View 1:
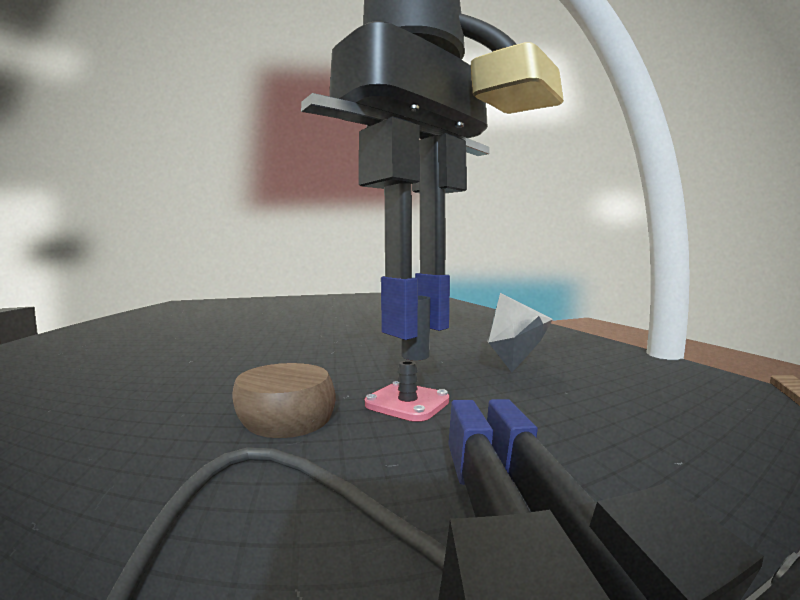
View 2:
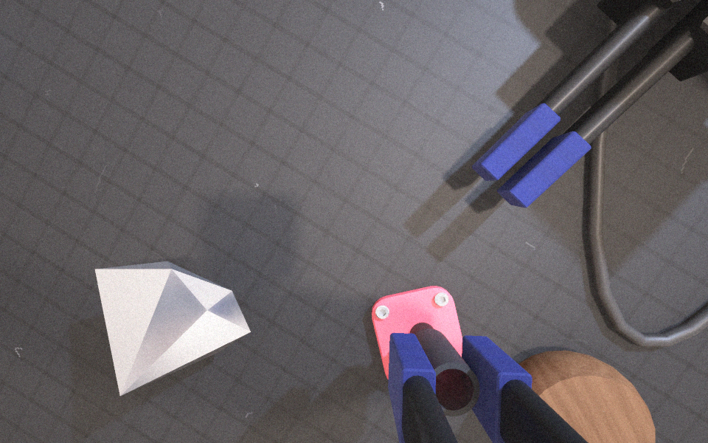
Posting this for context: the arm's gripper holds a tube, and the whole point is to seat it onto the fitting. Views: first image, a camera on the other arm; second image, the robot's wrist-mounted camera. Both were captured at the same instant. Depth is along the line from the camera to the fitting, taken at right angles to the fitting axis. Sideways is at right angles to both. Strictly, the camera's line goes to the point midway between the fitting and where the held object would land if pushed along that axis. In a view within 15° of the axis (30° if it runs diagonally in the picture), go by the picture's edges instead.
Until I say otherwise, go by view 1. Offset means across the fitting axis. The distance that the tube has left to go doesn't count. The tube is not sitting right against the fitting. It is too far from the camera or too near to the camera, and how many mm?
Too near to the camera, by 2.5 mm.
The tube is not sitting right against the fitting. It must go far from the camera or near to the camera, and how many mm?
Far from the camera, by 2.5 mm.
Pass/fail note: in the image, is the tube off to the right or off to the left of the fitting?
Off to the right
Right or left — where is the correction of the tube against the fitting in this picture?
Left
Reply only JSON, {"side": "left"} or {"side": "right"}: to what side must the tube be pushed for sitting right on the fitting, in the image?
{"side": "left"}
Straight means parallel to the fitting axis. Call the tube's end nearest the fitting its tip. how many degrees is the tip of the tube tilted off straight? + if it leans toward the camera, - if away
-4°
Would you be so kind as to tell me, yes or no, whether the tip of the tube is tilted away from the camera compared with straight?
Yes
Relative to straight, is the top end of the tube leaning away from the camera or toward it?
It leans 4 degrees toward the camera.
